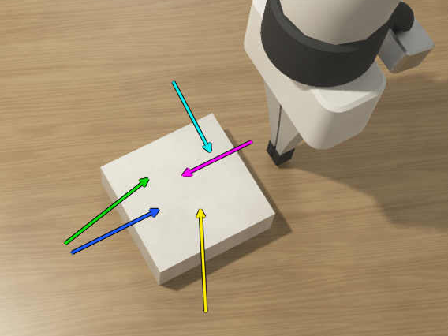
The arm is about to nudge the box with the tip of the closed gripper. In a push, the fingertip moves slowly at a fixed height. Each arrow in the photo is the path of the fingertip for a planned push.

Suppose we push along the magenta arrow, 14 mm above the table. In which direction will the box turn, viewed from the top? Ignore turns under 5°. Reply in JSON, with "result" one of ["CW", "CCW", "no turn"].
{"result": "CCW"}

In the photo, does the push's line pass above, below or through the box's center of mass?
Above it

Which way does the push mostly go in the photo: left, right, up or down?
left

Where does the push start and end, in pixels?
From (250, 142) to (183, 174)
